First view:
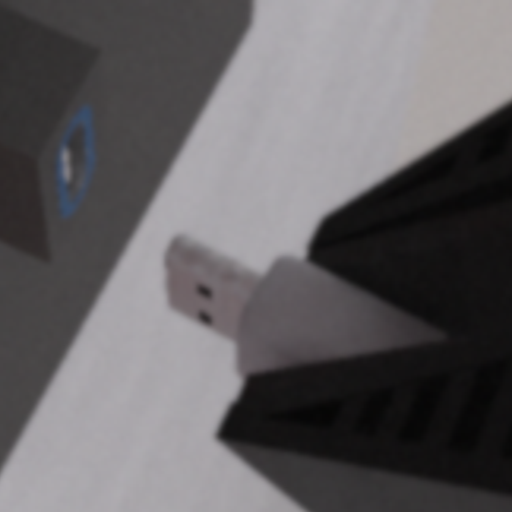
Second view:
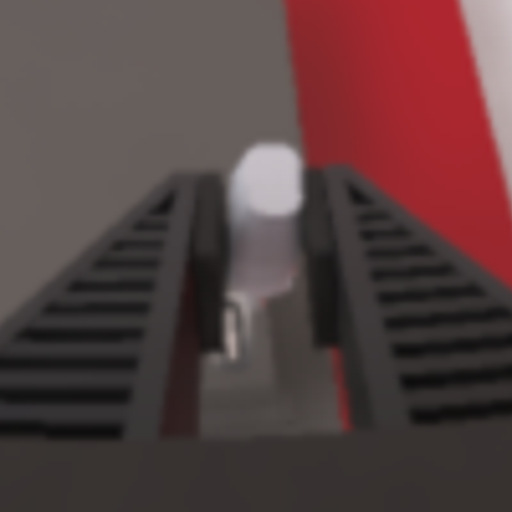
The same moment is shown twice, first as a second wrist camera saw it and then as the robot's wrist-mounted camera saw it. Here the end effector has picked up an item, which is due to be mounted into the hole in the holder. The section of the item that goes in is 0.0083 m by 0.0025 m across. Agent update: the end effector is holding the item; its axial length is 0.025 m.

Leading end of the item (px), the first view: (173,270)
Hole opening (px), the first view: (75,163)
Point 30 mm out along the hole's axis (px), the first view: (468,342)
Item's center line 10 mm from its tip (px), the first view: (297,335)
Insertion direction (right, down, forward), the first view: [-0.91, -0.42, 0.05]
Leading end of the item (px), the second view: (253,278)
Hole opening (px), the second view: (230,331)
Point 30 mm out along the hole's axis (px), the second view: (220,210)
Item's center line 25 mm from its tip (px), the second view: (273,180)
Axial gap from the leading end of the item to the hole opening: 9.1 mm
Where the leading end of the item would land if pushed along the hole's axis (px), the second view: (255,311)
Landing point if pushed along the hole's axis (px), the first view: (56,216)
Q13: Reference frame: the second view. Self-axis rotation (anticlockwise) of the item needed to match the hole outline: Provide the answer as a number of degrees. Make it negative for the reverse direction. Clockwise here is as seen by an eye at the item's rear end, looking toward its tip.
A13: 3
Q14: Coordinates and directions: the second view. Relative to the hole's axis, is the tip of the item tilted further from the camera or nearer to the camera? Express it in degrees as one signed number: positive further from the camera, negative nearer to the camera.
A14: 4
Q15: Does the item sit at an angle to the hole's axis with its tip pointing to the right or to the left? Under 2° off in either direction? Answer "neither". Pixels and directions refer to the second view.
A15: Left
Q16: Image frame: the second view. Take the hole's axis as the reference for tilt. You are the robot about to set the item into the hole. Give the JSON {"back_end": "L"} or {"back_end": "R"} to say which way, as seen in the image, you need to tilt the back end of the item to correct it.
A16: {"back_end": "L"}
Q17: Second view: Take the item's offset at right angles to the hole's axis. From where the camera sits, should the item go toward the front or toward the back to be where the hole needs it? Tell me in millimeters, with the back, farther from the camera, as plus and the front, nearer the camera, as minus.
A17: -2.5 mm
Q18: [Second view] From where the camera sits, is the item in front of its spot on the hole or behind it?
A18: behind
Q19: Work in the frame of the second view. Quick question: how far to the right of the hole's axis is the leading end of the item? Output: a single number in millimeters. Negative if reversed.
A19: 3.1
